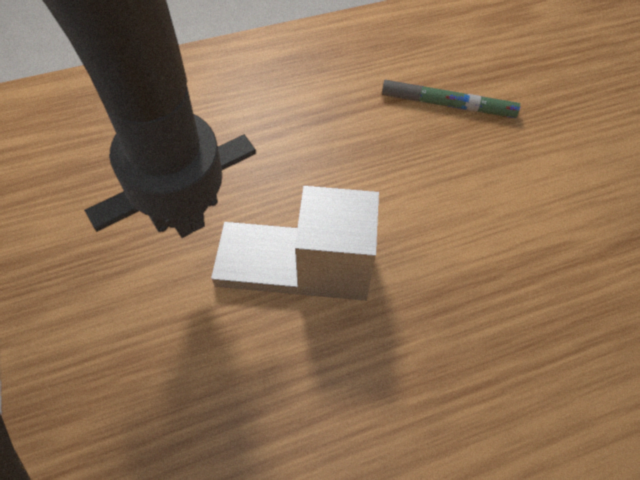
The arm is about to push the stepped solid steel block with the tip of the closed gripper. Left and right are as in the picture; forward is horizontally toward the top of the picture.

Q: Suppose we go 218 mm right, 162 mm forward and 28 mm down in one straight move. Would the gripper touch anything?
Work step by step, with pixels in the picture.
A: Path of the gripper's tip: (189, 226) to (438, 105)
Height above the table: 51 mm to 23 mm
Nothing is in the way.
Answer: No.
